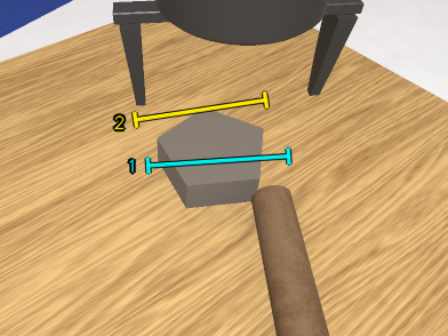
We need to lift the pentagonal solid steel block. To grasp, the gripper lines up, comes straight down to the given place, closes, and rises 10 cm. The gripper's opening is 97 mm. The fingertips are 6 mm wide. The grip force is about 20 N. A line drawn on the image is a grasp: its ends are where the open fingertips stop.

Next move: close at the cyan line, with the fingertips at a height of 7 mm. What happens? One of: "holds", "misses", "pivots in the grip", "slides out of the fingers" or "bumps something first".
holds
